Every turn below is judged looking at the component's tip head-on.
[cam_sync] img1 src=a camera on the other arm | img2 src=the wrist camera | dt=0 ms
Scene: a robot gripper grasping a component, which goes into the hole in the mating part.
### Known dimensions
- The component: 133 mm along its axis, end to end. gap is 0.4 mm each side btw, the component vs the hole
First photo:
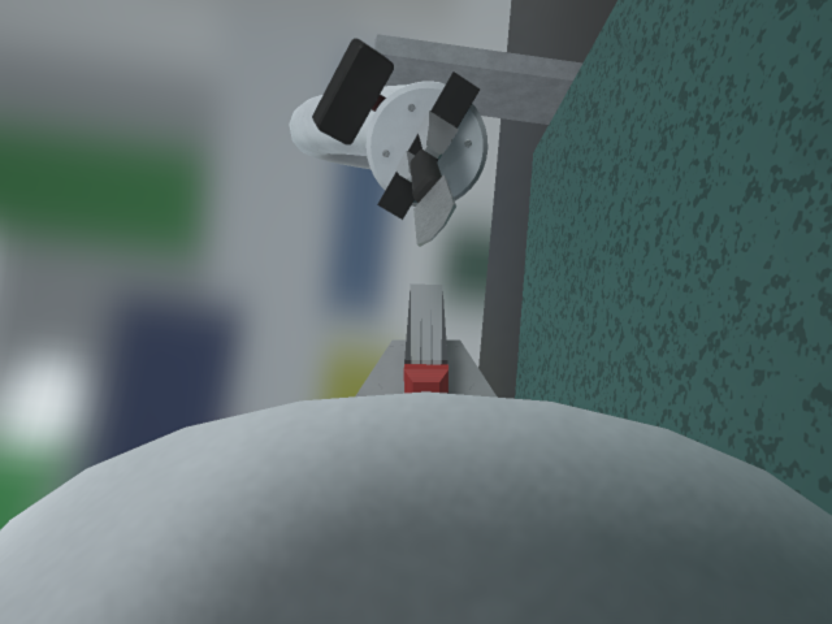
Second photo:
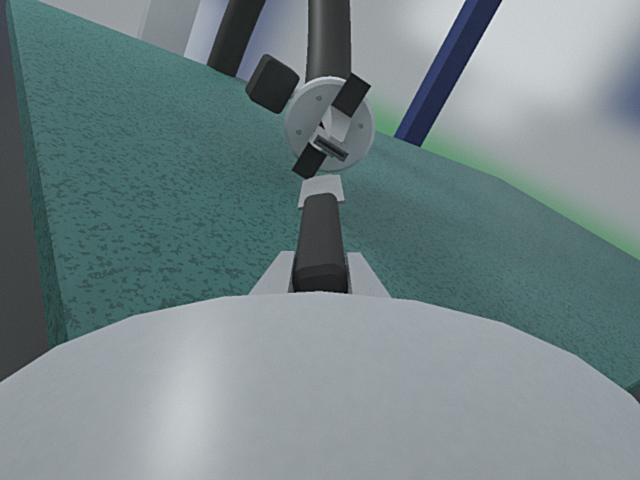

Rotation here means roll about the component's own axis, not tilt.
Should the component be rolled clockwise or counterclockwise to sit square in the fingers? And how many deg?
Counterclockwise, 11°
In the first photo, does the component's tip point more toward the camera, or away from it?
Toward
